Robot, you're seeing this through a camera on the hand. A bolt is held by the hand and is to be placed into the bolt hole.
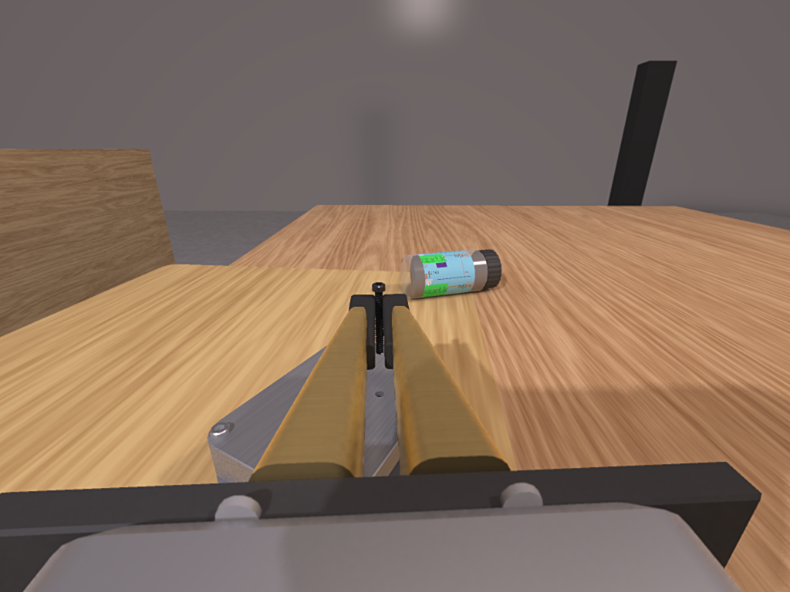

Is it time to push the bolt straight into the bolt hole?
Yes. It's lined up and straight, so slide it straight in.
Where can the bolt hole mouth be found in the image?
(379, 394)
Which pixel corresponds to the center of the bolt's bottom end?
(379, 352)
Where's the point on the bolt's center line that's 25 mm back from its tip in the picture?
(378, 288)
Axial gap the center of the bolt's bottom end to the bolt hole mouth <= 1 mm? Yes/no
no
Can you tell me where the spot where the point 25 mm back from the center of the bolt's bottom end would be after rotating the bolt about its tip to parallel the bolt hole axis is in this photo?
(378, 288)
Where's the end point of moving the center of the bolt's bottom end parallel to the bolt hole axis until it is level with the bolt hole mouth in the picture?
(380, 394)
